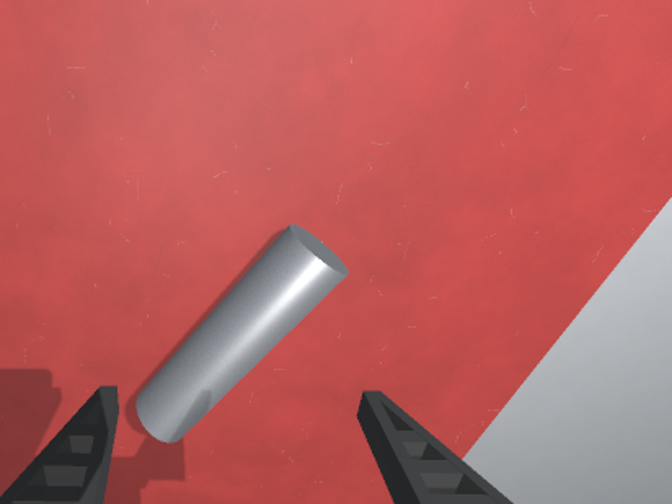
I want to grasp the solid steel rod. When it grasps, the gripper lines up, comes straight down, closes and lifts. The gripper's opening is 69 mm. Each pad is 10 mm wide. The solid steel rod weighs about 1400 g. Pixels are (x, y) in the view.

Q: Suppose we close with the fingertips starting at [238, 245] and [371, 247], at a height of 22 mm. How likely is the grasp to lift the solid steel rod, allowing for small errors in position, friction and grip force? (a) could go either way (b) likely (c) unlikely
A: c
